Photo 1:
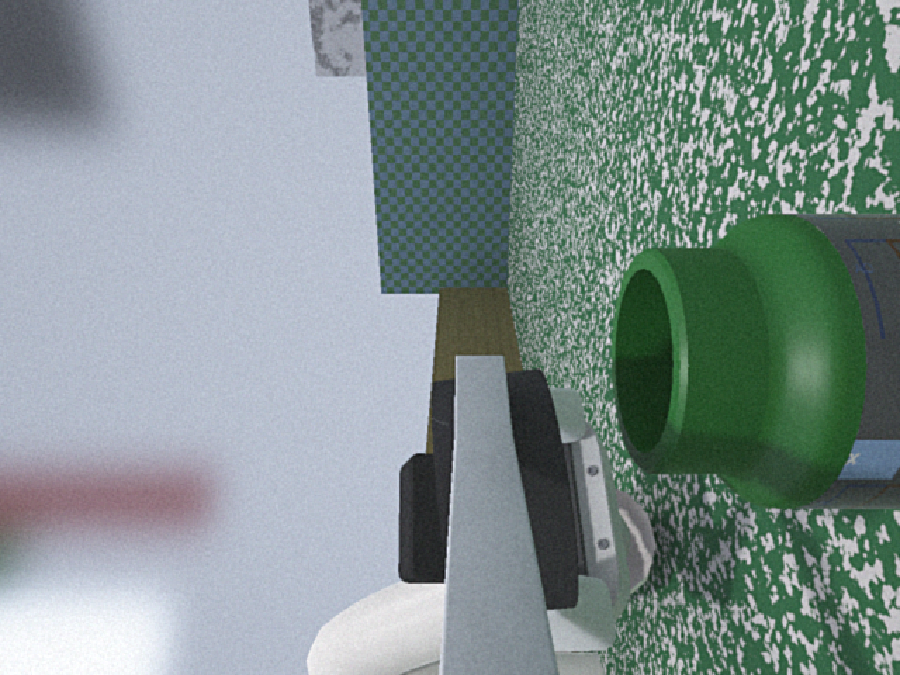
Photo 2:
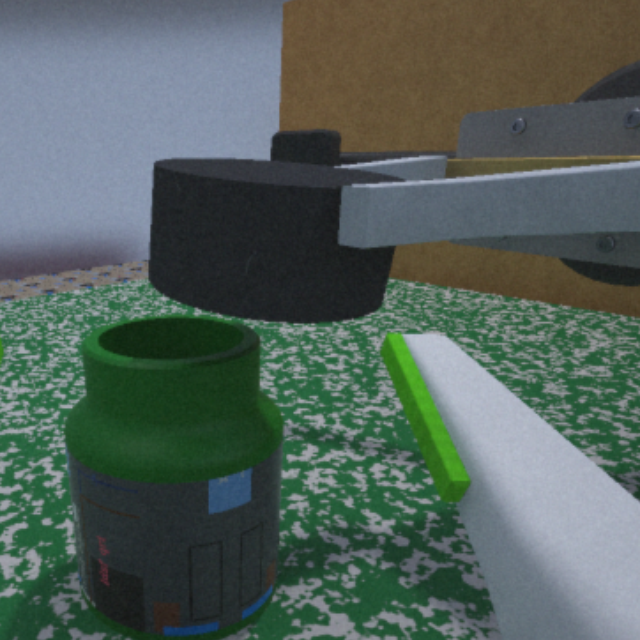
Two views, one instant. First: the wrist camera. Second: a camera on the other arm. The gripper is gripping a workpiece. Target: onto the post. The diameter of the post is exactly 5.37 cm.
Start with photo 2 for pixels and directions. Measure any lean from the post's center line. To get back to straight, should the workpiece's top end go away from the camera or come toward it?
Away

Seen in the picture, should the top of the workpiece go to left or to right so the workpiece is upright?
left

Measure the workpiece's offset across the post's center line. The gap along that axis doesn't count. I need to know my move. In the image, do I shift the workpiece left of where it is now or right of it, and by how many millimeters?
Left of it, 25.5 mm

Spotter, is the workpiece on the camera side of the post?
Yes

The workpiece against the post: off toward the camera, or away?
toward the camera
